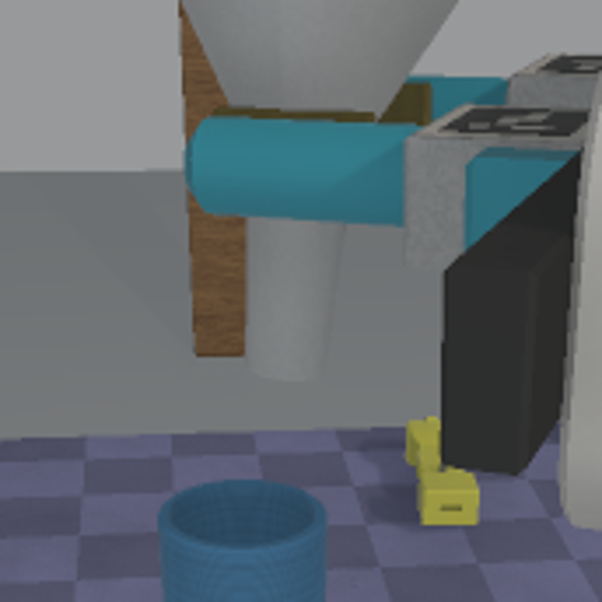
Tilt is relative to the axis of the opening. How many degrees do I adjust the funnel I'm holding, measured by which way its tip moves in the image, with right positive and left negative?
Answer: 4°

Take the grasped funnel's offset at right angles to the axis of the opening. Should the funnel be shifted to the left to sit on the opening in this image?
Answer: Yes

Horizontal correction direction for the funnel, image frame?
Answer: left
